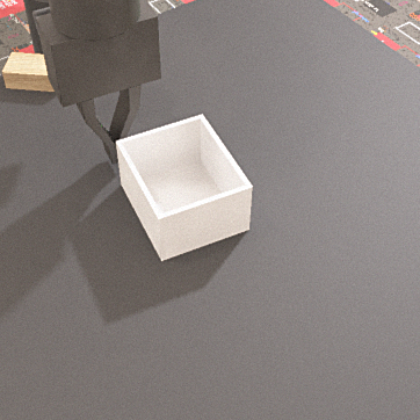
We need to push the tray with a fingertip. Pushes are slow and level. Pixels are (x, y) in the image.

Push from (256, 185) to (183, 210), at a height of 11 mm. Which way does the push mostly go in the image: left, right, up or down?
left

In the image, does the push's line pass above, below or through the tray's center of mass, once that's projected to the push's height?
Below it

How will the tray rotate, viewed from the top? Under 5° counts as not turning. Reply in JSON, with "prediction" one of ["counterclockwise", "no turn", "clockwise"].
{"prediction": "clockwise"}
